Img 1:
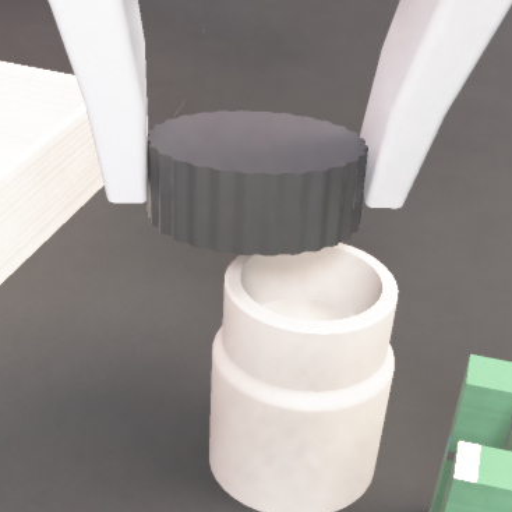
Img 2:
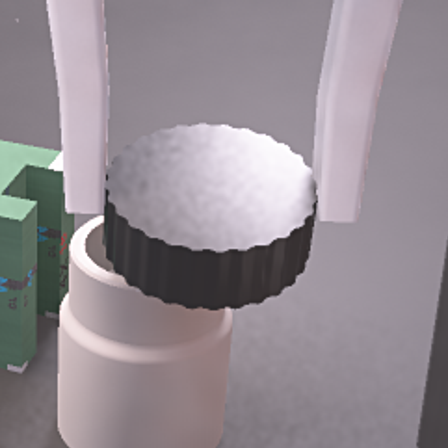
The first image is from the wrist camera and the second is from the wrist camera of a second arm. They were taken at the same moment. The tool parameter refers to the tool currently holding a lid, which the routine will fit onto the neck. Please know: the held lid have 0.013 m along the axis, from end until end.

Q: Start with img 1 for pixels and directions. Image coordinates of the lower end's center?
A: (254, 214)
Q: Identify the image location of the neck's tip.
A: (311, 280)
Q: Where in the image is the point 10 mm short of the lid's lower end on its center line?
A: (256, 159)
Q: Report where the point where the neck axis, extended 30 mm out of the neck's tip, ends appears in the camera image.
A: (330, 115)
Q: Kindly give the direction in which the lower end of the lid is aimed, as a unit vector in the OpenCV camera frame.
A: [-0.05, 0.84, 0.54]
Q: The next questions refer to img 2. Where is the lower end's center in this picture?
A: (205, 242)
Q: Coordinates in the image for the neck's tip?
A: (149, 246)
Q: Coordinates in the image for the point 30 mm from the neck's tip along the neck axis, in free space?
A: (157, 105)
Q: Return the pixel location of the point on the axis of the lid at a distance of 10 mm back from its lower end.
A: (209, 199)
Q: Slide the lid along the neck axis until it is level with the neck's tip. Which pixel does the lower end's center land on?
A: (202, 275)
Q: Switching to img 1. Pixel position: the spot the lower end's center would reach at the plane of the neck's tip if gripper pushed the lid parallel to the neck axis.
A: (252, 249)
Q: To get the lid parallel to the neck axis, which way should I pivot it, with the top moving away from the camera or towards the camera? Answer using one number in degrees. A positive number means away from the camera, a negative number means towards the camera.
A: -8
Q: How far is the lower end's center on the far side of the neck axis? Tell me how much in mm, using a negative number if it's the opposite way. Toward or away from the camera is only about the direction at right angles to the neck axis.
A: 9
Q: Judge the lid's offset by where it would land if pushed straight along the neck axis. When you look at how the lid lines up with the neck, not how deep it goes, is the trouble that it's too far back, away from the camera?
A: Yes
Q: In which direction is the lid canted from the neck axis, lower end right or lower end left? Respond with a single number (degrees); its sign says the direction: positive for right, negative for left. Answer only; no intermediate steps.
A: 1
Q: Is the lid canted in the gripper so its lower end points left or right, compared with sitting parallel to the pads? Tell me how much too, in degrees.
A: 0°
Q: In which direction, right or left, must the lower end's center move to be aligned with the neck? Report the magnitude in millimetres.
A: 11 mm right
